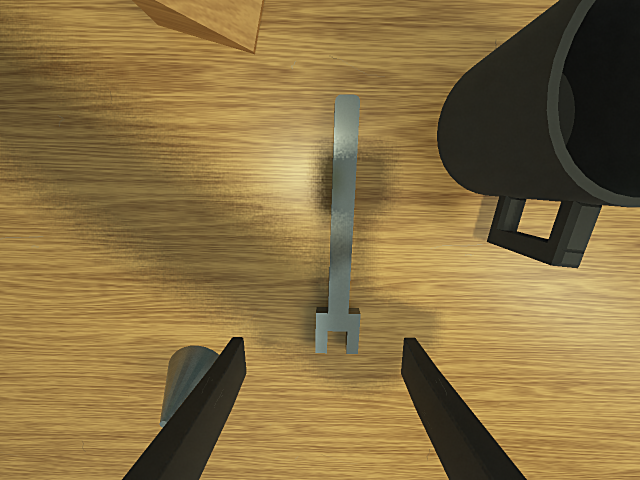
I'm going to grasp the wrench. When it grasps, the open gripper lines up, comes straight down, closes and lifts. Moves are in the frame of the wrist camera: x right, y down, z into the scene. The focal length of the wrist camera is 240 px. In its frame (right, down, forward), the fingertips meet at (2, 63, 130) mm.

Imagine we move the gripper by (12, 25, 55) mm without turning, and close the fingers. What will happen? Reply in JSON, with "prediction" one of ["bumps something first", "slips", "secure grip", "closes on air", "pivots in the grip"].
{"prediction": "secure grip"}
